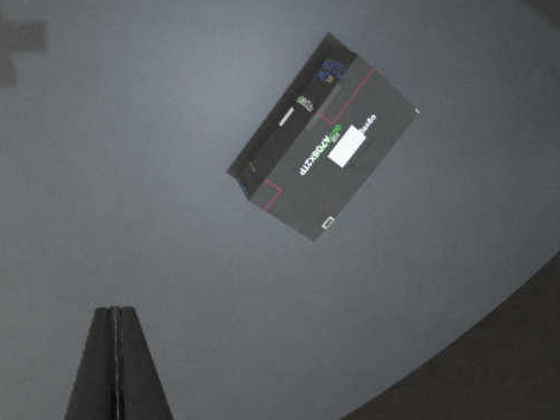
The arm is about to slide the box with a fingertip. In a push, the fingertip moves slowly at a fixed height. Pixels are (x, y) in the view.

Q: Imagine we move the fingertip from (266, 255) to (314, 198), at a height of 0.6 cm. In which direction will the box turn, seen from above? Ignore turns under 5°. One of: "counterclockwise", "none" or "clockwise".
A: counterclockwise
